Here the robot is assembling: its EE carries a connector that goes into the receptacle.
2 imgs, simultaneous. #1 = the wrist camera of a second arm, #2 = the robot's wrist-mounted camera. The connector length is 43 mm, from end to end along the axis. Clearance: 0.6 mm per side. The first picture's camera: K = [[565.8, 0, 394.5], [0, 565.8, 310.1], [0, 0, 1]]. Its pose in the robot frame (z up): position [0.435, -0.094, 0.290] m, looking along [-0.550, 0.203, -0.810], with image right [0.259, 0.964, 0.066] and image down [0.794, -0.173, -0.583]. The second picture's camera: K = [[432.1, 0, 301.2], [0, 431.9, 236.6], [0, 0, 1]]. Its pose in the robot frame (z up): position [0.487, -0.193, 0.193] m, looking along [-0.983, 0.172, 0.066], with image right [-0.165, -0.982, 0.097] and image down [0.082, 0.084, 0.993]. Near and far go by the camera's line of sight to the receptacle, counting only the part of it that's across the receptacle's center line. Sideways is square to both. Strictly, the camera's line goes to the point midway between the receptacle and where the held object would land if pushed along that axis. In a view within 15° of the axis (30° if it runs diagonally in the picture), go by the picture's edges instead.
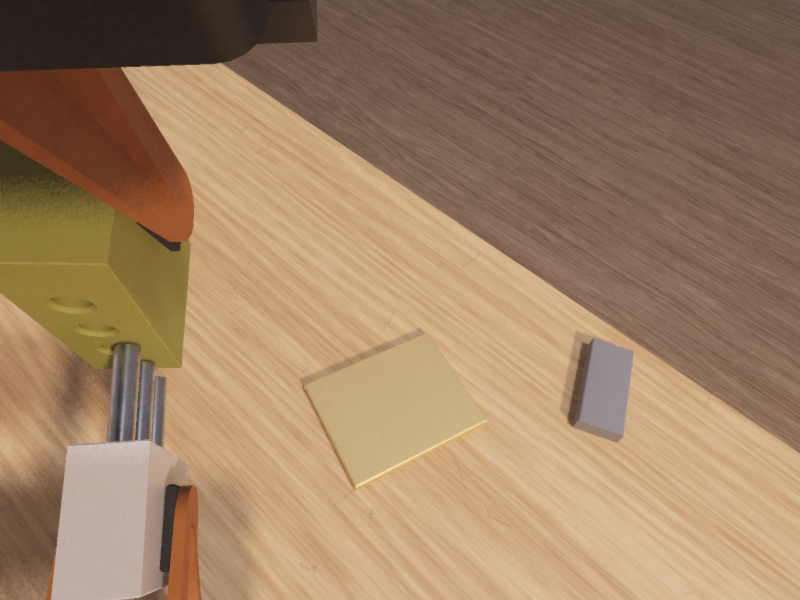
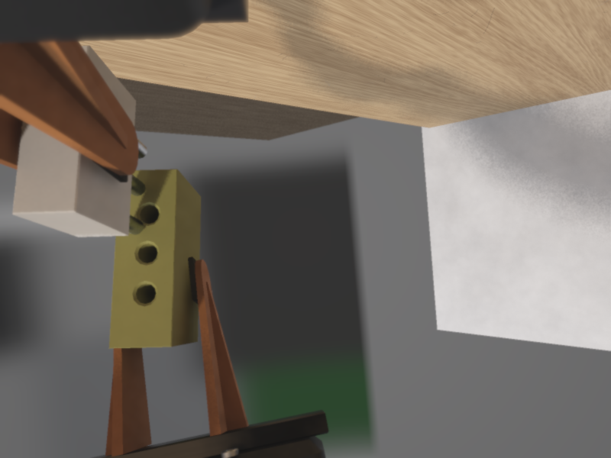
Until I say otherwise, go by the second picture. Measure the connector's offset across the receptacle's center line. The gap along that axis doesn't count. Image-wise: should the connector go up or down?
Down
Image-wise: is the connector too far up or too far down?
Too far up
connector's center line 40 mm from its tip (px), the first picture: (130, 571)
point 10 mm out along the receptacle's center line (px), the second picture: (133, 247)
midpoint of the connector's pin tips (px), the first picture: (143, 364)
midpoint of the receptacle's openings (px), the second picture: (146, 253)
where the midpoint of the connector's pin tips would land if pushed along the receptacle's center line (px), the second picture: (138, 189)
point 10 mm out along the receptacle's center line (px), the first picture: (89, 385)
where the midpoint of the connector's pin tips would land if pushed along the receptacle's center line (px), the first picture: (144, 360)
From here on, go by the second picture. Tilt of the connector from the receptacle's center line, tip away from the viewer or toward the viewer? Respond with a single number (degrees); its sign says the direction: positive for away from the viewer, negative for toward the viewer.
-2
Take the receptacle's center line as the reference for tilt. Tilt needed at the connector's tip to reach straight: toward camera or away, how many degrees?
Away, 2°
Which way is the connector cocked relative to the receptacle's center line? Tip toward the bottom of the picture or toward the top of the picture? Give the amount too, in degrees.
up, 1°
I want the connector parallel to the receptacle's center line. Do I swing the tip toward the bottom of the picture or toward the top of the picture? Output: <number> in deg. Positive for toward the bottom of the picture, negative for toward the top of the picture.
1
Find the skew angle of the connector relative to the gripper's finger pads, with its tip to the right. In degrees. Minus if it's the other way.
2
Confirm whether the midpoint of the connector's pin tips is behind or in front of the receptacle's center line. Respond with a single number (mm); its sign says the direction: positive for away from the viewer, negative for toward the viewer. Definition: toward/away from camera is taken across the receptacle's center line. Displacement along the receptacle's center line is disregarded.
13.4
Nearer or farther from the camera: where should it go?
nearer
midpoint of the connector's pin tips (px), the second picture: (137, 188)
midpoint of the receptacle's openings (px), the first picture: (96, 330)
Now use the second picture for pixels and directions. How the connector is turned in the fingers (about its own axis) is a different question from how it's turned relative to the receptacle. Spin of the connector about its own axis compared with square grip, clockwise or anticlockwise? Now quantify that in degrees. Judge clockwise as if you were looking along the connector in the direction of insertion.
0°
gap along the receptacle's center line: 0.9 mm
